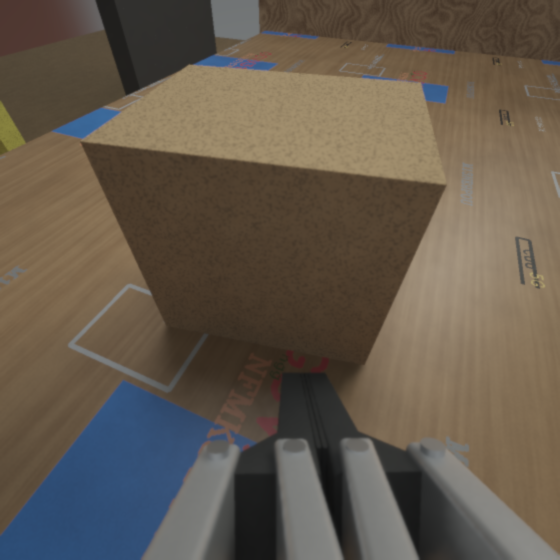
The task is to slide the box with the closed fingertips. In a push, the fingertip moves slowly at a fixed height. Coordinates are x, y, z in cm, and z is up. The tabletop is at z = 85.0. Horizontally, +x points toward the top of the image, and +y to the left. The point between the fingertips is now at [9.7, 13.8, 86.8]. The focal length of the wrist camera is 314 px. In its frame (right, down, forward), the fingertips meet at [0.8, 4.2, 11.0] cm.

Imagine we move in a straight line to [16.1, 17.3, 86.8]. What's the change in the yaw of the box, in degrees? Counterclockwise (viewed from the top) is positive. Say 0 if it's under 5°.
-28

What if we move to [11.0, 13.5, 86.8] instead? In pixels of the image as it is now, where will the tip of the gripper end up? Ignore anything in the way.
[308, 365]

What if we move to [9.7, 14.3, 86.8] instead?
[289, 400]
